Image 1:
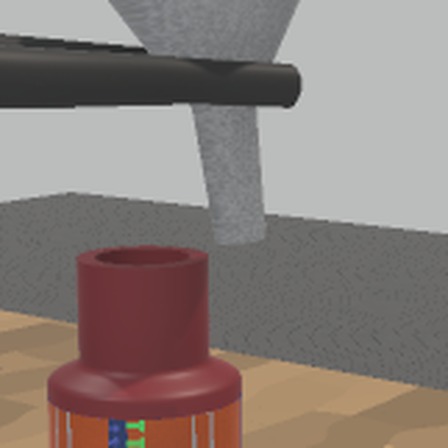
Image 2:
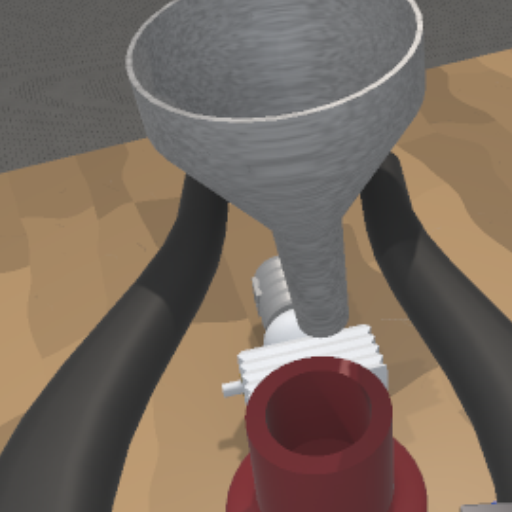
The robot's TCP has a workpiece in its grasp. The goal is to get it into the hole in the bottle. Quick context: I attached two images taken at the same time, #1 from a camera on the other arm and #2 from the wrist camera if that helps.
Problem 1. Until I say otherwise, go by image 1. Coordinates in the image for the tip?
(240, 239)

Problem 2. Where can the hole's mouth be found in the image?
(142, 256)

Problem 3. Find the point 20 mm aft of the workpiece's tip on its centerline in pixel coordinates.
(228, 137)

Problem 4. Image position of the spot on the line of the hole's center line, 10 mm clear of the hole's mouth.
(141, 203)

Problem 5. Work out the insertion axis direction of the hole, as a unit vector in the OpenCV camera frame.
[0.00, 0.98, 0.21]

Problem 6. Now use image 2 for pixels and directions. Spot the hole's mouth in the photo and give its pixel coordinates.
(318, 410)

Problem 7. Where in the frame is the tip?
(323, 317)

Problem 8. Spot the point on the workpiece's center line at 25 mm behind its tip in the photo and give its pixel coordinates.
(306, 220)

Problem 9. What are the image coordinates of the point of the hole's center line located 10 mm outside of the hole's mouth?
(314, 368)

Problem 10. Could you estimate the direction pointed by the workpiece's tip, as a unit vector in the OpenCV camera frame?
[0.11, 0.78, 0.61]

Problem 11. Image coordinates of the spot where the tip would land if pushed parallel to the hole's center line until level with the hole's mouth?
(323, 323)

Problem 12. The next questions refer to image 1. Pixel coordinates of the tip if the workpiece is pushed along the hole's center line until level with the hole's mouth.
(240, 247)

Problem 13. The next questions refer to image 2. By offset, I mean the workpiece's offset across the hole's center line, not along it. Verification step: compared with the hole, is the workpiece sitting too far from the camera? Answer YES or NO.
YES

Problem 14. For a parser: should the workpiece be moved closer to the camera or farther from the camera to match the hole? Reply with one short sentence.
It should be moved closer to the camera.

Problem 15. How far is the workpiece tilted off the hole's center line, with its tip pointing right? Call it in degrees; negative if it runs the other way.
4

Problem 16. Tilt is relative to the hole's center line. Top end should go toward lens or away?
away

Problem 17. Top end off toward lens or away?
toward
